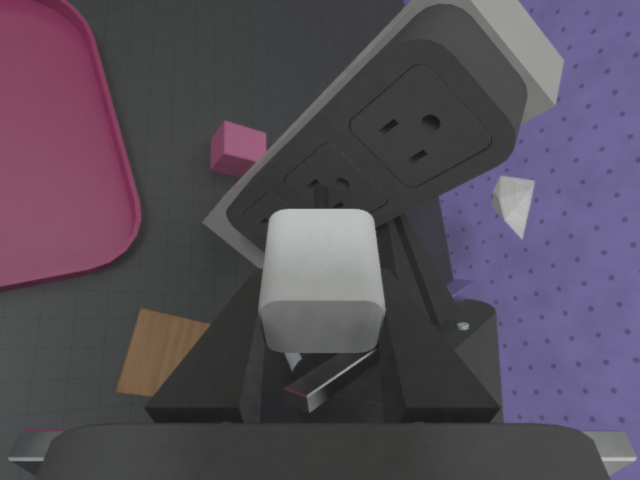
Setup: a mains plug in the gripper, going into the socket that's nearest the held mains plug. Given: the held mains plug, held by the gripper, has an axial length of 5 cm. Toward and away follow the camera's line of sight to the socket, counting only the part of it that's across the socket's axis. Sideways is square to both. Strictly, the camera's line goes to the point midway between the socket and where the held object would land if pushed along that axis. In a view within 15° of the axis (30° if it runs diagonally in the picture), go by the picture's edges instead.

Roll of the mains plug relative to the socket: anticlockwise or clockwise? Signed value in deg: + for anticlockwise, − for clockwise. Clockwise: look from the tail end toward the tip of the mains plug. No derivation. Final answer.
+38

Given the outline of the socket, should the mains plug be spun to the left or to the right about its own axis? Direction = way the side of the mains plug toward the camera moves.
right

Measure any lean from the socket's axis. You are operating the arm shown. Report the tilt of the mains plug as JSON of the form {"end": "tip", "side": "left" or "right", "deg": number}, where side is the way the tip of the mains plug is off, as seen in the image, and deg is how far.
{"end": "tip", "side": "left", "deg": 21}

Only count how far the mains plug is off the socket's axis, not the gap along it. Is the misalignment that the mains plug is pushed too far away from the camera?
No

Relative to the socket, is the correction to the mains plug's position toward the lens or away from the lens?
Away from the lens

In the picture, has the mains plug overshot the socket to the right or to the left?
It has overshot to the left.

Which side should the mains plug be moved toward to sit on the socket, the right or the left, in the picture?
right

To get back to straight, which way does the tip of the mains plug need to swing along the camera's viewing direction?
Toward the camera

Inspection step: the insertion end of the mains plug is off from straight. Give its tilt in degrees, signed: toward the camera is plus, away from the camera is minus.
-15°

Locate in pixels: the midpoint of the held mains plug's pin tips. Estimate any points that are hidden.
(321, 202)

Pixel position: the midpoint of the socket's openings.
(333, 190)

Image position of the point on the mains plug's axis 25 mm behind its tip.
(321, 256)

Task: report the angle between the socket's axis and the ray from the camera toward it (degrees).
49

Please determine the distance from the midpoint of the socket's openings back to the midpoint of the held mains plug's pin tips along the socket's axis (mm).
10.2

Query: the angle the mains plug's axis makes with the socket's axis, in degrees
25
